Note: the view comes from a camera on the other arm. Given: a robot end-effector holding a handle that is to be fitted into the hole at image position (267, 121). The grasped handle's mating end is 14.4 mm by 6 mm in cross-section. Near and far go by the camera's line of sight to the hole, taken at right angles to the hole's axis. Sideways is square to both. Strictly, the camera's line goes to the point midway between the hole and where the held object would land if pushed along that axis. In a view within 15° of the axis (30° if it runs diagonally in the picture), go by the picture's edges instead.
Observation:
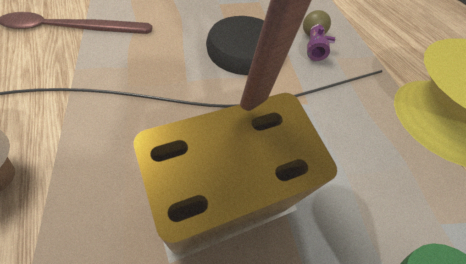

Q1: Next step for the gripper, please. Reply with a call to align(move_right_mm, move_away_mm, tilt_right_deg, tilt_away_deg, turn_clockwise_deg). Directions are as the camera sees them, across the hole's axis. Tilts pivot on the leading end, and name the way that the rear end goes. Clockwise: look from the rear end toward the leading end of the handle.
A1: align(9.0, -1.3, 0, 0, 16)

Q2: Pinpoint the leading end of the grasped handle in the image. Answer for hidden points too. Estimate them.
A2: (252, 105)

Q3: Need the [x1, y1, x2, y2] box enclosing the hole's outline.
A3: [251, 112, 282, 130]

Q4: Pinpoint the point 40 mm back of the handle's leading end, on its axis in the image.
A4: (278, 35)

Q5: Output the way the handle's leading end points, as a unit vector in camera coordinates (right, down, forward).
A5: [-0.14, 0.46, 0.88]

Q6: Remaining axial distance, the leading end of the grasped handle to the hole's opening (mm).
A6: 5.4 mm

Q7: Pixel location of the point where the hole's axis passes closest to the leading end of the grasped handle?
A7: (270, 115)

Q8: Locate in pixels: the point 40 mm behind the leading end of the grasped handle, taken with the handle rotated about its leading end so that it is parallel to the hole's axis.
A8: (278, 35)

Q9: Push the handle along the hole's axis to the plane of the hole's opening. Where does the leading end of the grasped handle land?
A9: (250, 111)
